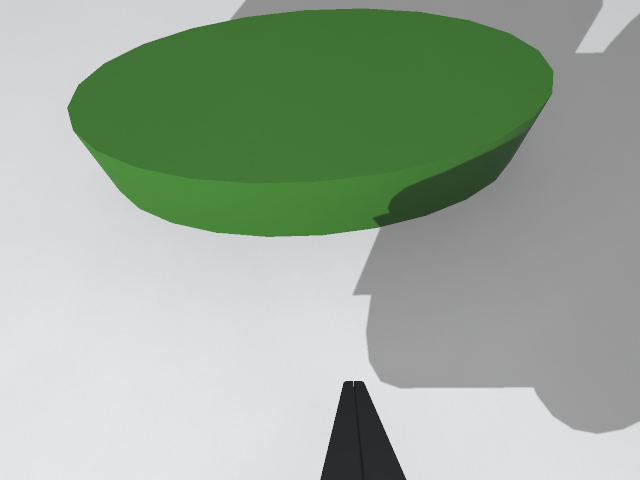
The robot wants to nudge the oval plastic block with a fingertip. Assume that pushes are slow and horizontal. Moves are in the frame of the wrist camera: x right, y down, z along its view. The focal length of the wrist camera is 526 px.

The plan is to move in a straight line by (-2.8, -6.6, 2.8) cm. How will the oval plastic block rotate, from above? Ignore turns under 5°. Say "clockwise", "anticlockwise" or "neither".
clockwise
